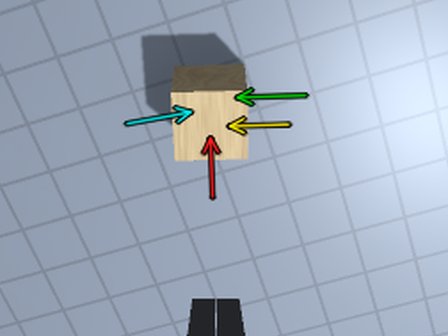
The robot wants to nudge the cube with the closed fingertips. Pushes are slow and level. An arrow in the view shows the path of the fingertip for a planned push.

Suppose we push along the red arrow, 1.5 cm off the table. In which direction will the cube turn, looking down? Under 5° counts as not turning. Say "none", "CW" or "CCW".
none
